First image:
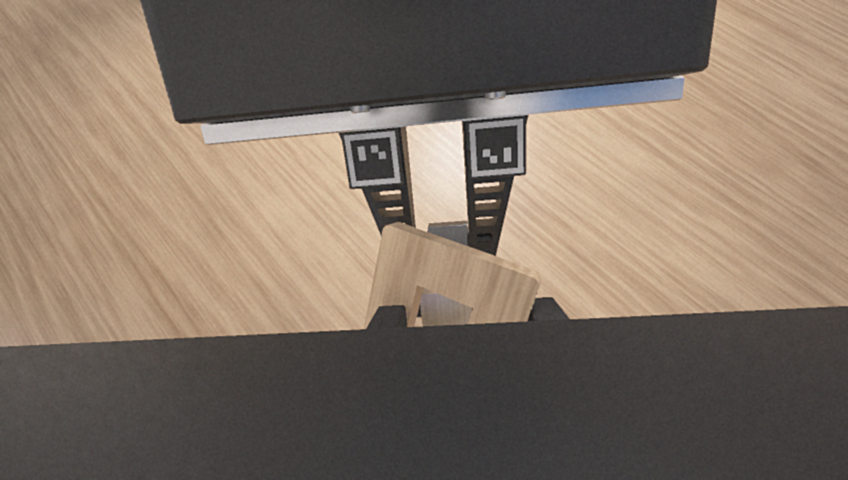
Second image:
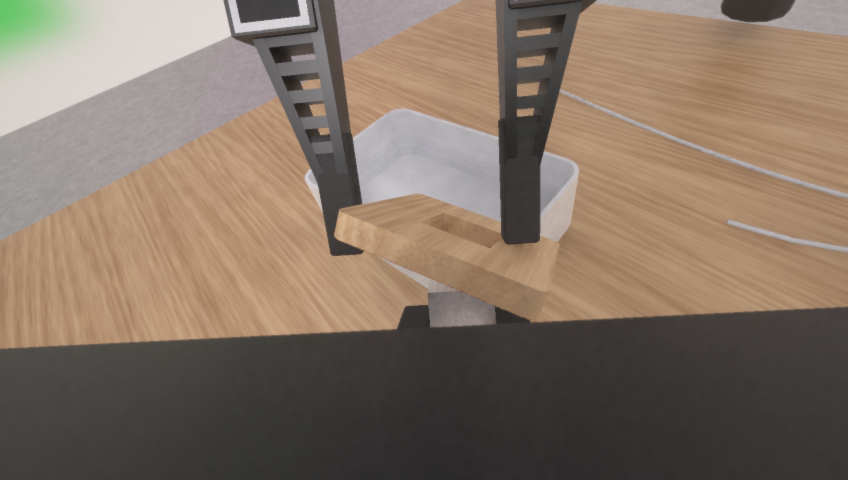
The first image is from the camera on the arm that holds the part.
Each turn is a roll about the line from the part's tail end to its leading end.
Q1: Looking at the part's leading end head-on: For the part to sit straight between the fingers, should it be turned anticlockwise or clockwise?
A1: Clockwise
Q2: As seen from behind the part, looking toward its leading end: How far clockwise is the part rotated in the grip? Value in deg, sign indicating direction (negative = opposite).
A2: 19.0
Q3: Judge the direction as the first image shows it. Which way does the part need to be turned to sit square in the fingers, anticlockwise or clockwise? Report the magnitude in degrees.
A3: 19.0 degrees anticlockwise
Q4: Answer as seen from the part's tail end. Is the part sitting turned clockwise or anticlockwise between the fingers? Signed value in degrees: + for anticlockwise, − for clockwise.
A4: -19.0
